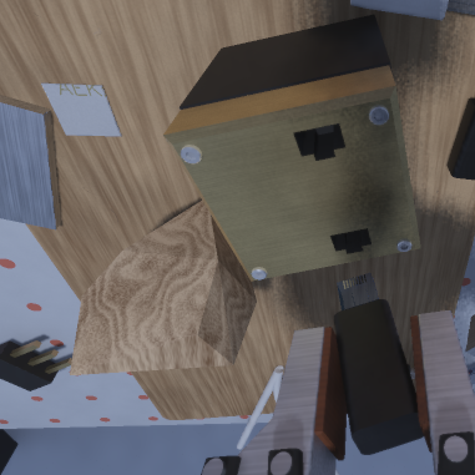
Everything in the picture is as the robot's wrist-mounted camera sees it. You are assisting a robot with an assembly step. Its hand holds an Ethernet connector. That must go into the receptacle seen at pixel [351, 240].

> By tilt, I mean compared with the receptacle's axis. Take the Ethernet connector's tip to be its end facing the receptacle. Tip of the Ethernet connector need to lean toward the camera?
Yes
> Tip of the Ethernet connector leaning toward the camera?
No
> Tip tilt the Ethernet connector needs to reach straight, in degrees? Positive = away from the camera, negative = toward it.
-3.7°
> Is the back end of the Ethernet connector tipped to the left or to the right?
right
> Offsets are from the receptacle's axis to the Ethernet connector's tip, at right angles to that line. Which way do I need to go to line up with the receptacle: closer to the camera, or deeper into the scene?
Closer to the camera.
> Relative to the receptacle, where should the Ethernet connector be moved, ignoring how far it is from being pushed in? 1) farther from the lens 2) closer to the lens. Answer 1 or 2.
2
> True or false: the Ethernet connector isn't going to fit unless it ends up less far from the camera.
True
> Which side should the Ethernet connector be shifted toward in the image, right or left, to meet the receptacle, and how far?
Left, 0.9 mm
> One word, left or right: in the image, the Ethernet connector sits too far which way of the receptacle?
right
